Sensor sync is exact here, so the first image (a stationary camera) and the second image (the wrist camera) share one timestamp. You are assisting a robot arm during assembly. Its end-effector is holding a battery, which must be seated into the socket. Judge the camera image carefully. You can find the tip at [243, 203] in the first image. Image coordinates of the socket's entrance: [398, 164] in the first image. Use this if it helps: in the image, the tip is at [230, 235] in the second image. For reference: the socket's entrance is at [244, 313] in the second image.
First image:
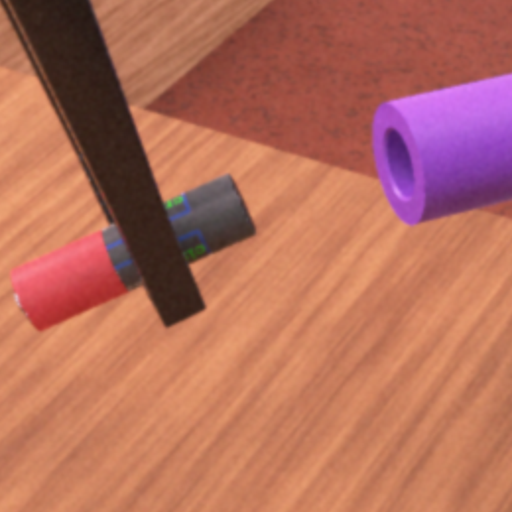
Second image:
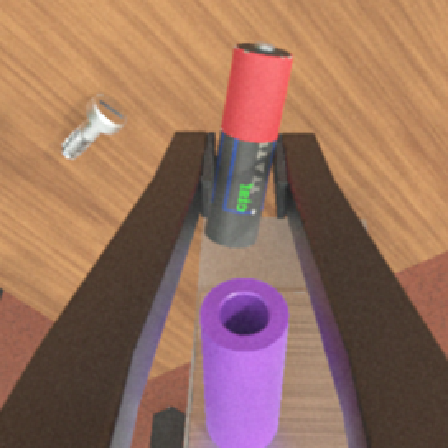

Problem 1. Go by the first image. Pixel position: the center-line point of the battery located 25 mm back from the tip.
[134, 252]

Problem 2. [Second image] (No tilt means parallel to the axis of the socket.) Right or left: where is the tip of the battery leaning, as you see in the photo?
left

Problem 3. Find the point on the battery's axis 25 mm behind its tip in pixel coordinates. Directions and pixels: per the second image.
[246, 148]

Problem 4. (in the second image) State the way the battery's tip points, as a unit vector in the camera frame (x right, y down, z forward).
[-0.16, 0.92, 0.36]

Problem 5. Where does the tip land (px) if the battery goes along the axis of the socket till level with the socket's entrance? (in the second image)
[230, 319]

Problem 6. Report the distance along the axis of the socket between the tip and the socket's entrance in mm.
37.5 mm

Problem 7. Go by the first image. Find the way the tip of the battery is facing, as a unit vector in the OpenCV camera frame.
[0.91, -0.41, 0.00]

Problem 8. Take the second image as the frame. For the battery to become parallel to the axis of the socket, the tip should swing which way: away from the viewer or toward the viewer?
Away

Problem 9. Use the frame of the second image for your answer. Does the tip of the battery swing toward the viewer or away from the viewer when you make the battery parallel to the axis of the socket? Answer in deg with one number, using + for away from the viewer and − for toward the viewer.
20.1

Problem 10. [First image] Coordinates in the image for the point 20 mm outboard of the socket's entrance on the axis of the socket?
[313, 184]

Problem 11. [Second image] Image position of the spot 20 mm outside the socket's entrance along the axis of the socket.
[245, 271]

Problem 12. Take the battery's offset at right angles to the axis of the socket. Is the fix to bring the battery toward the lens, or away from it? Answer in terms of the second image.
Away from the lens, 2.5 mm.

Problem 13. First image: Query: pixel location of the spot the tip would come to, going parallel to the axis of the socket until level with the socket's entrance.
[406, 164]

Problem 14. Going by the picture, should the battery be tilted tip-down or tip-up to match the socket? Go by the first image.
tip-down

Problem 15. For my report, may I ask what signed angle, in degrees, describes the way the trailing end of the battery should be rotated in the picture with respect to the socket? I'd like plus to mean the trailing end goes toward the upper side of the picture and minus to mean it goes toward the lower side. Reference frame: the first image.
+10.7°
